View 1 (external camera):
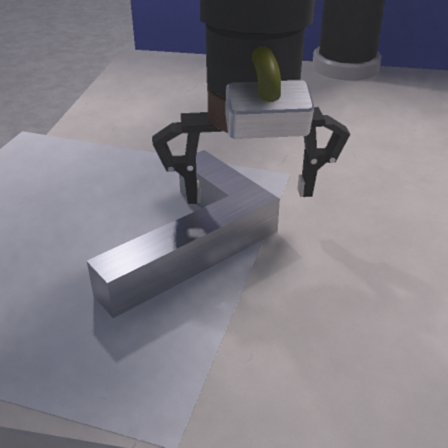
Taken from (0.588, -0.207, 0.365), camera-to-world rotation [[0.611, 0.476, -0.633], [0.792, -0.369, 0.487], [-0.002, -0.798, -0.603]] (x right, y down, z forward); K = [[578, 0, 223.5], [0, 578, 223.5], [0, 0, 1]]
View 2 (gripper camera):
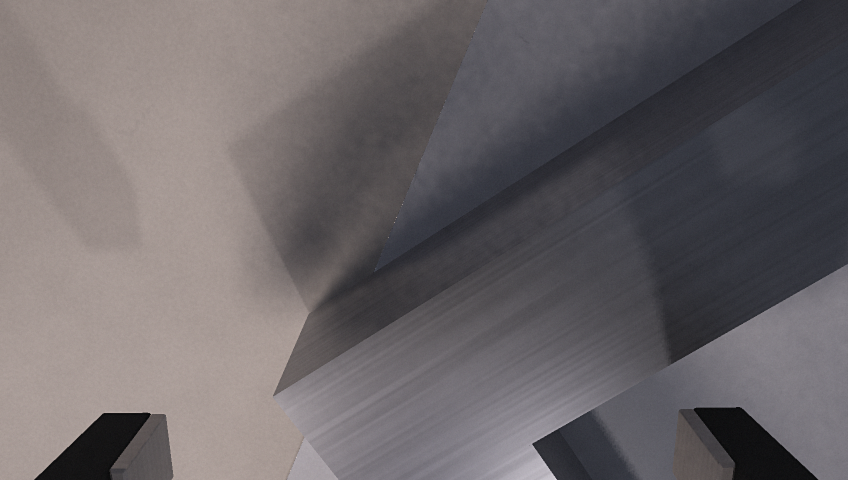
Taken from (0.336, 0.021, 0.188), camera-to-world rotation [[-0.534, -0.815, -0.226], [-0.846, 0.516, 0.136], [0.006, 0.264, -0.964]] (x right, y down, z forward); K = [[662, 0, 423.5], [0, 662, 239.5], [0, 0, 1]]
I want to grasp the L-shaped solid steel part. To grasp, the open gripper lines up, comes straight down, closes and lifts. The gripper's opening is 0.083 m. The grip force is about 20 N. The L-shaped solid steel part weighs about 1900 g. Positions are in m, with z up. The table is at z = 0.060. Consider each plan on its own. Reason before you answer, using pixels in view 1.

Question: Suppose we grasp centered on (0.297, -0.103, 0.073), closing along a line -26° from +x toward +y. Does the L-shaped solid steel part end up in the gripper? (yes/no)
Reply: Open fingertips: (89, 265) and (92, 347)
Their height above the table: 0.013 m
Way in: clear.
The fingers overlap it by 0.022 m from their tips.
They only catch its edge, so the first finger pushes it aside.
Answer: no

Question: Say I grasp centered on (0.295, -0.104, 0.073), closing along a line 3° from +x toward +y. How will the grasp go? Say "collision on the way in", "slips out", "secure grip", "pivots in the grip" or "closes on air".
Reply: Open fingertips: (59, 271) and (118, 335)
Their height above the table: 0.013 m
Way in: clear.
Between the pads: nothing. They close 0.005 m to the side of it.
Answer: closes on air
